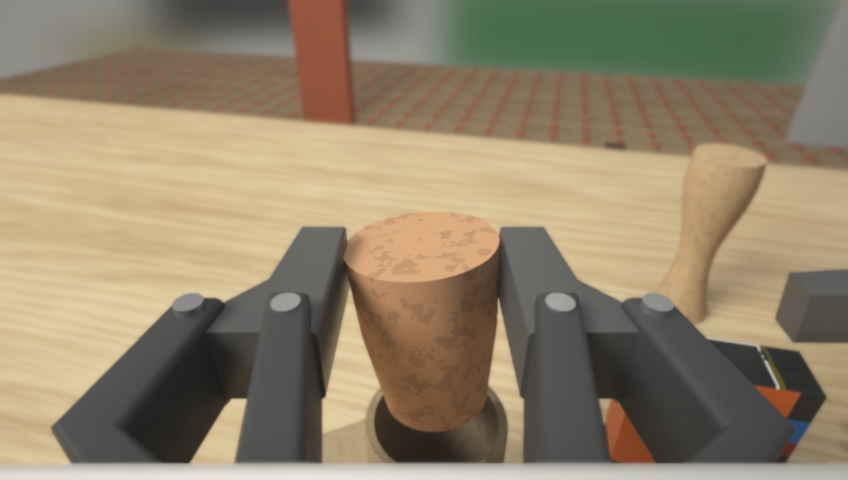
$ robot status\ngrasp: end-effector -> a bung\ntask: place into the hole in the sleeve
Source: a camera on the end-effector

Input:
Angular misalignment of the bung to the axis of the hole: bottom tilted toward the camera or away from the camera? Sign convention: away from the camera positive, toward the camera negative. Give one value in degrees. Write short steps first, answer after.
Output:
If it were straight, the bung would be seen about 41° from end-on
It's seen about 47° from end-on
Its top leans 47 - 41 = 6° away from the camera, so its bottom points toward the camera
Answer: -6

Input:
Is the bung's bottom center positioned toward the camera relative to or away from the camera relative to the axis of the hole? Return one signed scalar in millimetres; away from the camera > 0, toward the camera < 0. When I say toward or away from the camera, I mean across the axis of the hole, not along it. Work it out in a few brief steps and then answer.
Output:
Bottom at [436, 391], hole at [436, 417]
Gap along the axis ≈ 9.3 mm
Pushed straight in, it lands at [435, 416]
Its miss has a component of 1.0 px away from the camera
Scale that way ≈ 3.26 px/mm
Offset = 1.0 / 3.26 = 0.3 mm
Answer: 0.3

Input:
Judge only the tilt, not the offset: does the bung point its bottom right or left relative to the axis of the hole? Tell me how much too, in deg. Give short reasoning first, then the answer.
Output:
Bottom at [436, 391]
30 mm back along its center line: [425, 287]
If it were straight, that would be at [438, 294]
The difference has a component of 13.1 px left
At about 4.6 px/mm, that's 13.1 / 4.6 = 2.8 mm
Its top leans asin(2.8 / 30) = 5° that way, so its bottom points right
Answer: 5° right
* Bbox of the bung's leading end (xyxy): [386, 358, 486, 431]
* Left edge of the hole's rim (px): [374, 415]
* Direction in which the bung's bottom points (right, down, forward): [0.09, 0.90, 0.43]
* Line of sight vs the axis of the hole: 38°
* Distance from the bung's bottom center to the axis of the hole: 0.3 mm
